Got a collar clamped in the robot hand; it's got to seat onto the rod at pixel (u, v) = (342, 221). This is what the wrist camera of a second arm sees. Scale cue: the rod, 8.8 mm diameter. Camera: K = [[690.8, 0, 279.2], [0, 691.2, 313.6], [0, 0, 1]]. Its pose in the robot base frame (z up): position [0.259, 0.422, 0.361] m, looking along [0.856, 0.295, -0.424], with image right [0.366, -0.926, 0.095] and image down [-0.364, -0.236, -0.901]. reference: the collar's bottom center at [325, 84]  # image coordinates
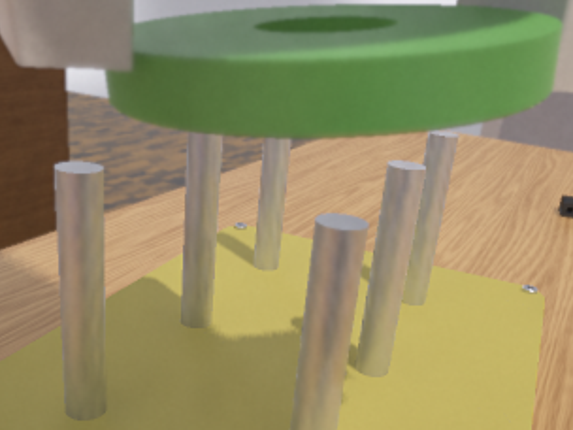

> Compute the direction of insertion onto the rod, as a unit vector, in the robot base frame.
[0.00, 0.00, -1.00]
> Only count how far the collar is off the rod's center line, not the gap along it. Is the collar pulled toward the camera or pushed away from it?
pulled
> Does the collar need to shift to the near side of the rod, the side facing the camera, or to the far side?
far
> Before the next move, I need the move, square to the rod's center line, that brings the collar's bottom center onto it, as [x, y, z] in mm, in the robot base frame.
[27.0, 2.9, 0.0]
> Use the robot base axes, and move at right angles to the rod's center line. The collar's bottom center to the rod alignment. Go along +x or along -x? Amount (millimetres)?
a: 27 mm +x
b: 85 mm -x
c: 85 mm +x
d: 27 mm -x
a
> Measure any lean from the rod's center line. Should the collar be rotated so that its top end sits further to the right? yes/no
yes
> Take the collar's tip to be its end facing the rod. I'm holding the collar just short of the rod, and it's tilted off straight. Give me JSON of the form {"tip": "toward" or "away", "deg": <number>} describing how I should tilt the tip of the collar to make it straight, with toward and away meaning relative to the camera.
{"tip": "toward", "deg": 4}
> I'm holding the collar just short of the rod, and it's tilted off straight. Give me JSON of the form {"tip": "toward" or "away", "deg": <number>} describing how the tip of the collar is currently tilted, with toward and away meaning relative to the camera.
{"tip": "away", "deg": 4}
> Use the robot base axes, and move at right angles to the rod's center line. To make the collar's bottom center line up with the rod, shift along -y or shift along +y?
+y
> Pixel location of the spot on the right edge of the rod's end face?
[368, 224]
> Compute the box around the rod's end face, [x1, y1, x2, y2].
[315, 213, 368, 230]
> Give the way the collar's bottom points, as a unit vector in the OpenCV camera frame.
[0.03, 0.88, 0.48]
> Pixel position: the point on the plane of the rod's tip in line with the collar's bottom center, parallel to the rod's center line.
[302, 278]
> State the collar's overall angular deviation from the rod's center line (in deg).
8
